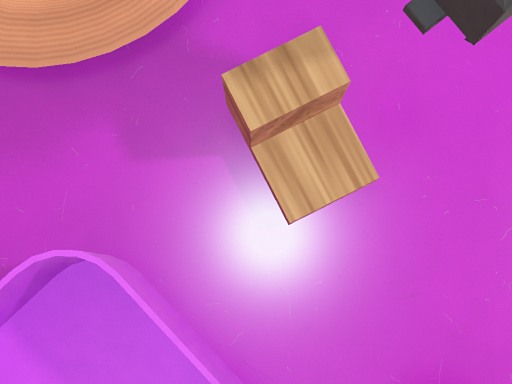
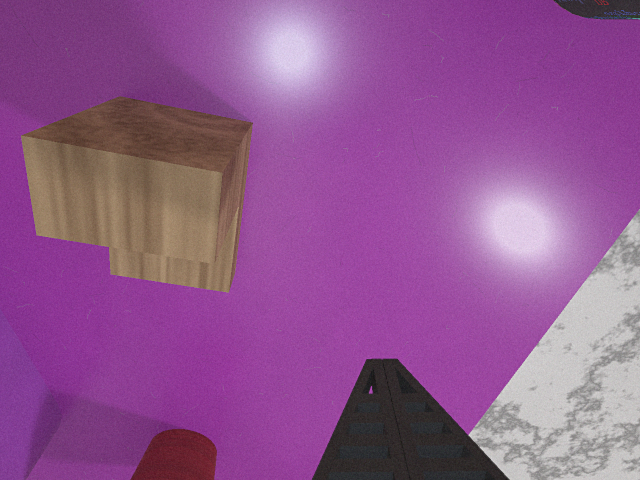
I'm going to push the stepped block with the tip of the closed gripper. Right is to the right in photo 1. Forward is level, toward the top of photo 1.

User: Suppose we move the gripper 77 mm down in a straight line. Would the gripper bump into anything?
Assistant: No
